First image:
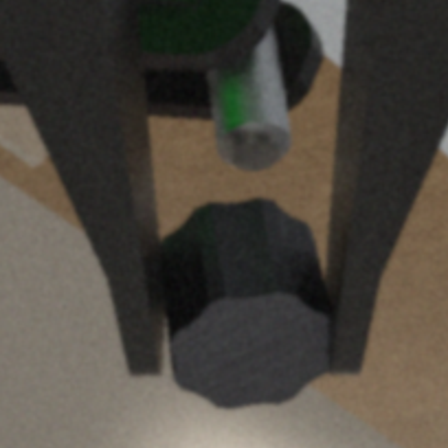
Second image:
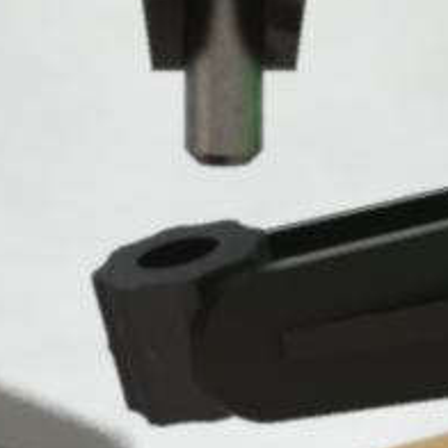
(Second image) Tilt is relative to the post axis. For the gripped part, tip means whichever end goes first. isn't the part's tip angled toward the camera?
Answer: yes
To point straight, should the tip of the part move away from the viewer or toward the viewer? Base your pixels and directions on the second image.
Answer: away
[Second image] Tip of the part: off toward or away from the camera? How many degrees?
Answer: Toward, 8°
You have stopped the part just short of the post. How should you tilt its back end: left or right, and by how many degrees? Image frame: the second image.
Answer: Left, 13°
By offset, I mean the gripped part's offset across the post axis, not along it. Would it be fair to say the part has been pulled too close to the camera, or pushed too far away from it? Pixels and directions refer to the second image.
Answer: pulled
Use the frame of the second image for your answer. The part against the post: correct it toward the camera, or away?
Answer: away
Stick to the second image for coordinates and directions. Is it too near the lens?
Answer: Yes
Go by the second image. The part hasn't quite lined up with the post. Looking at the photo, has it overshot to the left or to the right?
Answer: It has overshot to the left.
